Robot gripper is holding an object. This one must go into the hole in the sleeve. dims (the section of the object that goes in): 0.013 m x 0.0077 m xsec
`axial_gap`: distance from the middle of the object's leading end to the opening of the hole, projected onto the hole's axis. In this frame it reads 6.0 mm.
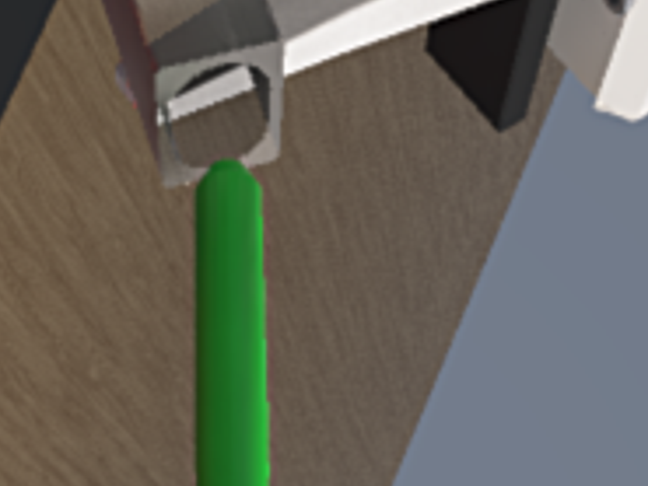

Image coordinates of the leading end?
(227, 182)
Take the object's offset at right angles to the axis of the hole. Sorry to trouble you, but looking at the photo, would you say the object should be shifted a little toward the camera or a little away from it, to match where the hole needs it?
toward
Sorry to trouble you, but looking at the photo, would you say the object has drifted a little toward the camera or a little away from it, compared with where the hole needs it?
away
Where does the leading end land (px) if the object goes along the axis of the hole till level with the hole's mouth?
(213, 142)
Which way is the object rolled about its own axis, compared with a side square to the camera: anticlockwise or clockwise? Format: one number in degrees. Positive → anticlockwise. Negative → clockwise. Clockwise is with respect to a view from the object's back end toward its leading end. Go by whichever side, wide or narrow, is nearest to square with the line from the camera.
0.0
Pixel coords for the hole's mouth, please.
(220, 118)
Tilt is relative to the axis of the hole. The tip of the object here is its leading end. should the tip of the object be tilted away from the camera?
no
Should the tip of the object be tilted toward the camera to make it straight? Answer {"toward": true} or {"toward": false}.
{"toward": true}
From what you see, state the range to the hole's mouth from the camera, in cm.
16.6 cm
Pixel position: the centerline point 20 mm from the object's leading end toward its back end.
(229, 323)
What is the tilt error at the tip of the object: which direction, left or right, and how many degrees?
Right, 14.4°
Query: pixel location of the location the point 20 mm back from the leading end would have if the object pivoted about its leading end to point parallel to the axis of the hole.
(278, 325)
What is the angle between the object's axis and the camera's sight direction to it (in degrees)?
48.3
